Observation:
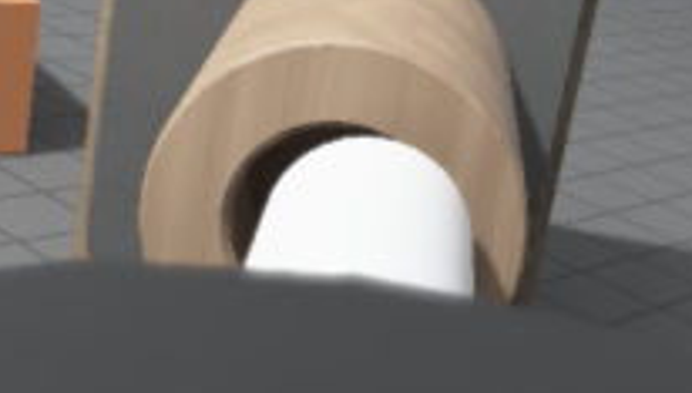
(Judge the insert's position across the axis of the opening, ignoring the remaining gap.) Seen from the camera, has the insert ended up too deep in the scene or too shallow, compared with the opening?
Too shallow
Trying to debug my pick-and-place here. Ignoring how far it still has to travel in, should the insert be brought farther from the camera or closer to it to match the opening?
Farther
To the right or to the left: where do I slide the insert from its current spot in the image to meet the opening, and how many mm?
To the left, 2.8 mm
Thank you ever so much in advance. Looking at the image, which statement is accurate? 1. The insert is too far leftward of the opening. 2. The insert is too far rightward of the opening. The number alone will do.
2
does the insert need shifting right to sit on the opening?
no
